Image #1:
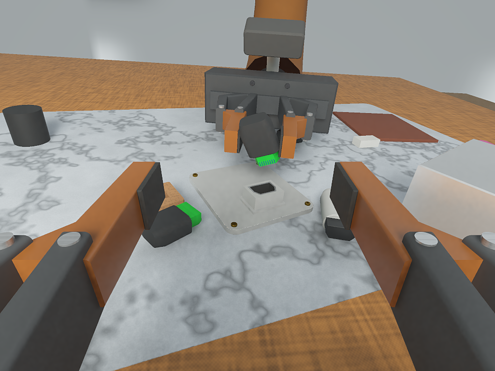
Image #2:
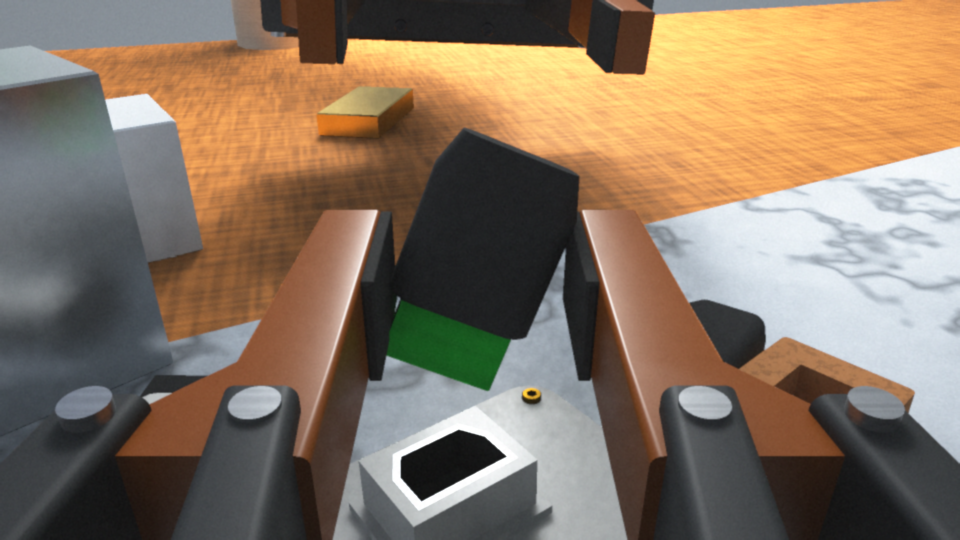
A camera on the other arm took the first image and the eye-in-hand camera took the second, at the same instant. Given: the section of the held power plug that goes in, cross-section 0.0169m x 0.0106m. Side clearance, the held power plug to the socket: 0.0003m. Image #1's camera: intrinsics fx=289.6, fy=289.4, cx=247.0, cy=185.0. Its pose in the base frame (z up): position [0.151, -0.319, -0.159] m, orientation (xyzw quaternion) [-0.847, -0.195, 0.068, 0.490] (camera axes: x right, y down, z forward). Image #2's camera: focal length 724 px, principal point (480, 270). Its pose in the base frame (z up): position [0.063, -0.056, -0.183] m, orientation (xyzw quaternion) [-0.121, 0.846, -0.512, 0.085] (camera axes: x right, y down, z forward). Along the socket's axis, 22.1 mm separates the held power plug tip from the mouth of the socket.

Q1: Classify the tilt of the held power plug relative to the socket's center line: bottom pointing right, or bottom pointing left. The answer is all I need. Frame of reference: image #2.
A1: left
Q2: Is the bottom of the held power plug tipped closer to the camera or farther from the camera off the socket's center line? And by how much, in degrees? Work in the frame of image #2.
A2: closer, 12 deg
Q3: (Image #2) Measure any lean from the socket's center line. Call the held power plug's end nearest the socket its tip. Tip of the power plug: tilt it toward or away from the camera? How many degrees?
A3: Away, 12°
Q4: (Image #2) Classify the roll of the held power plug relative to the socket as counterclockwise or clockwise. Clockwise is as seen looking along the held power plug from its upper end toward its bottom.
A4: clockwise
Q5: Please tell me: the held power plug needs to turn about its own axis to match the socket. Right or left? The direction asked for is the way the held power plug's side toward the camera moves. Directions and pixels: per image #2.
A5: right
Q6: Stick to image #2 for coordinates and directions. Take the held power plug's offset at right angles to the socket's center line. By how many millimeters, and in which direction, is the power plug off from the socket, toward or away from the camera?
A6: 2 mm toward the camera
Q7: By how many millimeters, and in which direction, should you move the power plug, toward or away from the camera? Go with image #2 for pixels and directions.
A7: 2 mm away from the camera
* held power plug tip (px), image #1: (268, 160)
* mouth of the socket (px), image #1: (263, 188)
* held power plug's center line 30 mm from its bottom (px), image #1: (254, 124)
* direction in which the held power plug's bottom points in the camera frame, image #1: [0.34, 0.70, 0.62]
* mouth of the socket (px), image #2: (447, 460)
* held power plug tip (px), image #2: (435, 360)
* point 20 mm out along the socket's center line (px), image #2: (442, 363)
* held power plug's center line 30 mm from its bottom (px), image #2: (509, 178)
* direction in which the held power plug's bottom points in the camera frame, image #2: [-0.37, 0.90, 0.22]
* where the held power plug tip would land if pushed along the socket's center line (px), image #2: (442, 469)
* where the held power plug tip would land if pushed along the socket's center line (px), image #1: (264, 187)
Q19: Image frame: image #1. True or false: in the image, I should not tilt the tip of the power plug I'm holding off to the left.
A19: False
